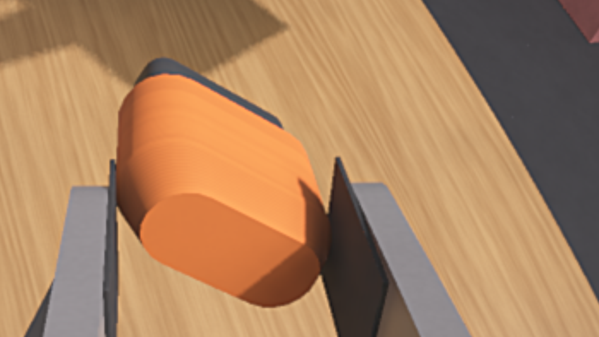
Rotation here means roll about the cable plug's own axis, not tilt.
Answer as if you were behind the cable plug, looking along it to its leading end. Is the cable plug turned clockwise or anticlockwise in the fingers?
clockwise

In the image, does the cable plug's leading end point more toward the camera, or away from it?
away
